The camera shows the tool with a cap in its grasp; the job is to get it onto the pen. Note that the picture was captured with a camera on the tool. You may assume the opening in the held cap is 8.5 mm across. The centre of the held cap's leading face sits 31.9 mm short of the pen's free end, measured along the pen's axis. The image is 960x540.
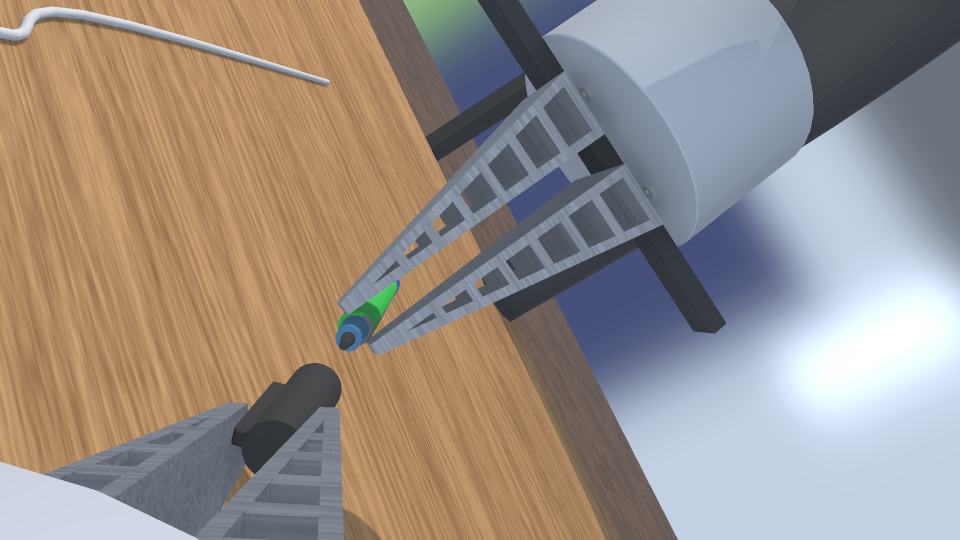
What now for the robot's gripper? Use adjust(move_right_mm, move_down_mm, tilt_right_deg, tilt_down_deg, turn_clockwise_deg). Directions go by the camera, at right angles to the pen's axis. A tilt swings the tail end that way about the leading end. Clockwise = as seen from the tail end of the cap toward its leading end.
adjust(0.0, 0.0, 0, 0, 0)

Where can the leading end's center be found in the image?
[316, 387]

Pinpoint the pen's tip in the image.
[343, 346]

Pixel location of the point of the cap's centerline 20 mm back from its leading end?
[292, 422]

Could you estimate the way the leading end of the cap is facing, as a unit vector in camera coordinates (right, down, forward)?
[0.02, -0.18, 0.98]

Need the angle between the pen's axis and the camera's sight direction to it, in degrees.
19.4

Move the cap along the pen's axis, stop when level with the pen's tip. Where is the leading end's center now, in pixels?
[343, 346]

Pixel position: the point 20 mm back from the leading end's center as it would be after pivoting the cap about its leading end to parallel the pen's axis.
[292, 422]
